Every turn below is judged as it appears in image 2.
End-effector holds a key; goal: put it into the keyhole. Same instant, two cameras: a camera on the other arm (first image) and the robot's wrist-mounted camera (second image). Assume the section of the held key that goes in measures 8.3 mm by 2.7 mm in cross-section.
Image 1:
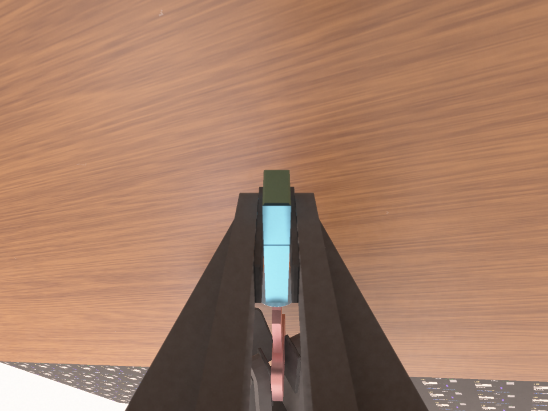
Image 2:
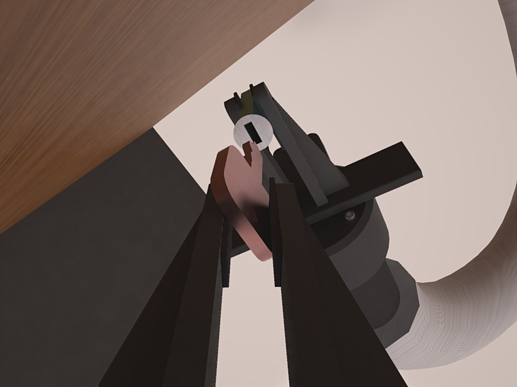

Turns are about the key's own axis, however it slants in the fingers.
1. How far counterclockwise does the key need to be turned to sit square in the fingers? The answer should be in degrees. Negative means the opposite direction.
-31
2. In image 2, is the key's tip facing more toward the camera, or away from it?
Away
